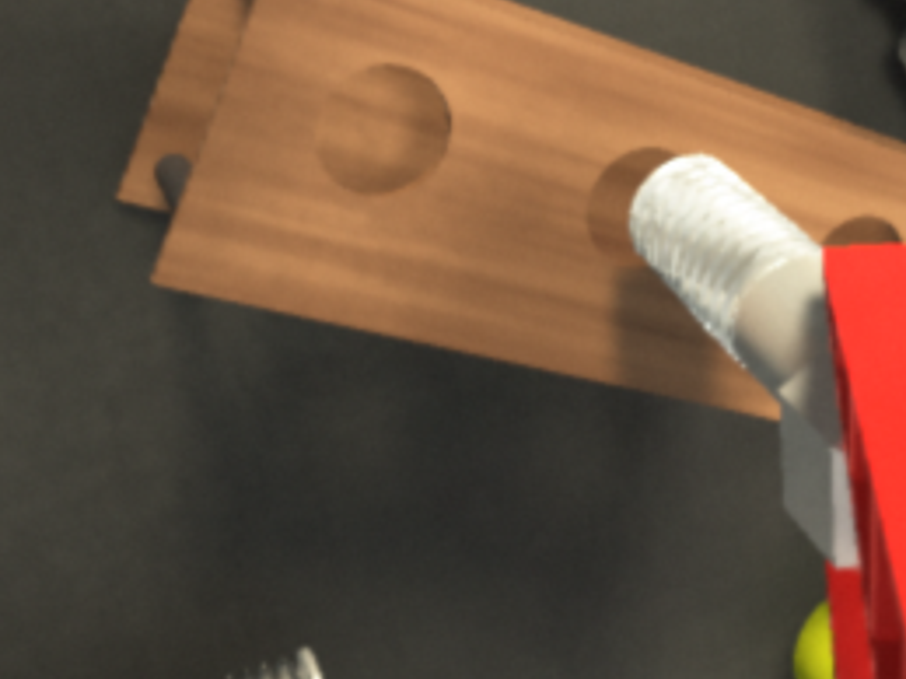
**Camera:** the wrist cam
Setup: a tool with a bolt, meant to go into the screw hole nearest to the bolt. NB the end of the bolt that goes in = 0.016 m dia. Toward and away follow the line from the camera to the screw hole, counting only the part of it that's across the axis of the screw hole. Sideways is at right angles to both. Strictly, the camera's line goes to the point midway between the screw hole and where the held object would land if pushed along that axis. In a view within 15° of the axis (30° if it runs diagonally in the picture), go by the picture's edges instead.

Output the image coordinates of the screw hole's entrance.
[644, 207]

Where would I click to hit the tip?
[681, 210]

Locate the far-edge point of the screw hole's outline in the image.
[687, 236]

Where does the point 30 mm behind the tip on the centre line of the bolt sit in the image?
[802, 326]

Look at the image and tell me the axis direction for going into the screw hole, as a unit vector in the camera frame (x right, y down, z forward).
[-0.45, -0.21, 0.87]

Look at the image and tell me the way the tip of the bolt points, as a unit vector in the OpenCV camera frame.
[-0.44, -0.35, 0.83]

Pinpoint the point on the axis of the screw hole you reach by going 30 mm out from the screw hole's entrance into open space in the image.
[757, 285]

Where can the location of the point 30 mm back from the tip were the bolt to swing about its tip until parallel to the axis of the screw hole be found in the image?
[805, 291]

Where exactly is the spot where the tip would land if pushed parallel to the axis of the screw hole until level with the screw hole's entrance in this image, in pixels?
[654, 192]

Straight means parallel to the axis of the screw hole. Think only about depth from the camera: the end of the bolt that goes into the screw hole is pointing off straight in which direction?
Toward the camera

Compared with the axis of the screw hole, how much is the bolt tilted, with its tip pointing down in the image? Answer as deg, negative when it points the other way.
-6.5

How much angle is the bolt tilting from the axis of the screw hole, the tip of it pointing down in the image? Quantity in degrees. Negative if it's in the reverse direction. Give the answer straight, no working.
-6.5
